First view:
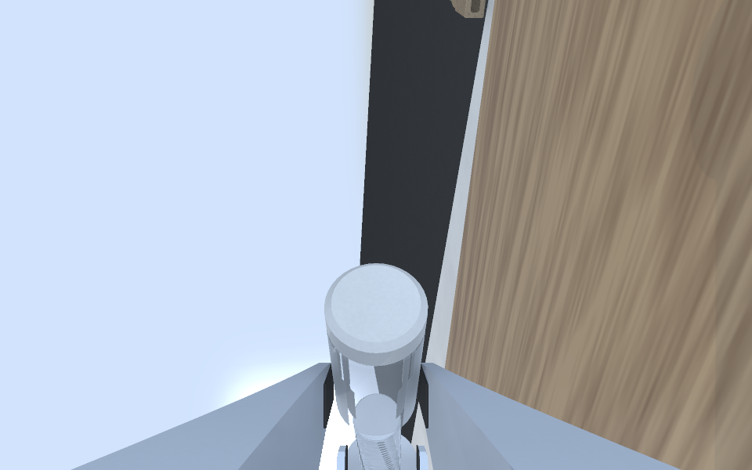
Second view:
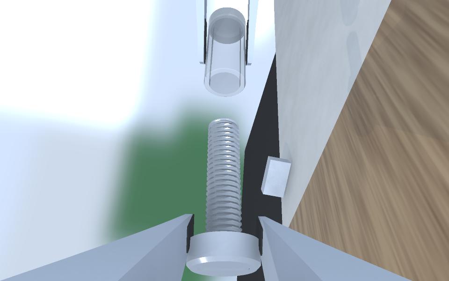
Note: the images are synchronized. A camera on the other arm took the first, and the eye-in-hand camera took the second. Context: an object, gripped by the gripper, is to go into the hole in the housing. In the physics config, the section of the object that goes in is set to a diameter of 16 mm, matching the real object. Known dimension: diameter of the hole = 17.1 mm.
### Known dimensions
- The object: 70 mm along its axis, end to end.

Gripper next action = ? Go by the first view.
Move the object 4.1 mm nearer to the camera. Then push it straight in.
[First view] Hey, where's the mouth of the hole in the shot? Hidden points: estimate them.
[375, 396]
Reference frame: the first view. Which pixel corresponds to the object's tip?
[376, 415]
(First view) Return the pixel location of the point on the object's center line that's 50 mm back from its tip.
[380, 460]
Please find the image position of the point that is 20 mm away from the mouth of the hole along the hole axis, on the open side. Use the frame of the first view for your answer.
[375, 422]
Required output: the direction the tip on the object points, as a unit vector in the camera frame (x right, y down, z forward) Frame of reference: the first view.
[-0.03, -0.59, -0.81]
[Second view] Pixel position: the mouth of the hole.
[224, 83]
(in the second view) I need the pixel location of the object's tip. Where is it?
[223, 126]
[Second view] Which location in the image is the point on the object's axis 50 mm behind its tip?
[223, 221]
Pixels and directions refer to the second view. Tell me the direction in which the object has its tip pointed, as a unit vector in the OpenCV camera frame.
[0.00, -0.85, 0.53]
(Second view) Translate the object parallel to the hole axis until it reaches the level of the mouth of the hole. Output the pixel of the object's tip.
[225, 88]
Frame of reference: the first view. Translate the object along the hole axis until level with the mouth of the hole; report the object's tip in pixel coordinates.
[376, 383]
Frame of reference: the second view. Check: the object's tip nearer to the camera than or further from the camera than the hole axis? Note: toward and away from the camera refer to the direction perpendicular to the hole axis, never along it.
Further
